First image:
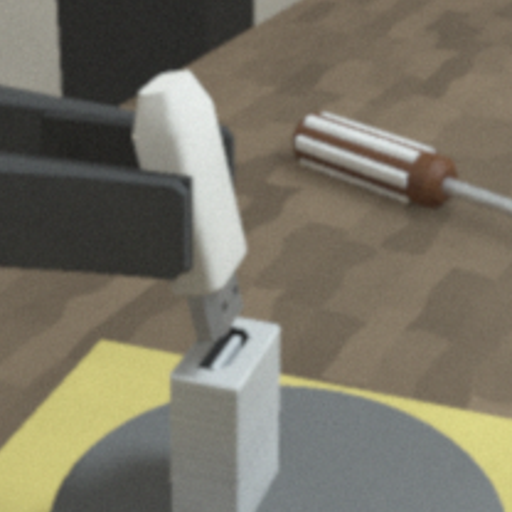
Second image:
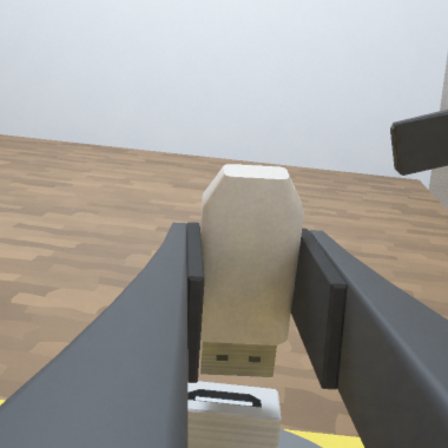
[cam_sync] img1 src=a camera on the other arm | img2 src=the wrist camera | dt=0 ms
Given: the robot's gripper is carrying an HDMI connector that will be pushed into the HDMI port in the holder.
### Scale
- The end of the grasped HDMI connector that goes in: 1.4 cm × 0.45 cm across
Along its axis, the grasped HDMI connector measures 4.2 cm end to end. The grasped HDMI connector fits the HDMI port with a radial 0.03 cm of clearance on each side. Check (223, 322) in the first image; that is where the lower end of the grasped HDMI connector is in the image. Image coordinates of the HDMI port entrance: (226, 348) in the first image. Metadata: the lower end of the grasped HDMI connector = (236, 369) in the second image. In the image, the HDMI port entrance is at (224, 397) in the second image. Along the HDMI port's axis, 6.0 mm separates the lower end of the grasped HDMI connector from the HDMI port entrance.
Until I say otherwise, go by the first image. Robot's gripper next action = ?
Tilt the HDMI connector's back end 12° right and 5° toward the camera, pivoting on its leading end. Twist it 4° clockwise, as seen from its back end. Shift the HDMI connector 0.5 mm right and 1.7 mm away from the camera. Then guide it straight in.
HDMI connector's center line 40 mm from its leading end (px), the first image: (167, 94)
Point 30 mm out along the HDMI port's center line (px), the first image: (225, 186)
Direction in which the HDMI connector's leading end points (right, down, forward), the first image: [0.21, 0.93, 0.29]
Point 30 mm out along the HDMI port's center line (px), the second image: (238, 249)
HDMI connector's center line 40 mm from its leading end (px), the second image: (254, 181)
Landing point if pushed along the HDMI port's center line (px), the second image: (233, 398)
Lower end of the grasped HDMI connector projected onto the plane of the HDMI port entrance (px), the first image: (223, 353)
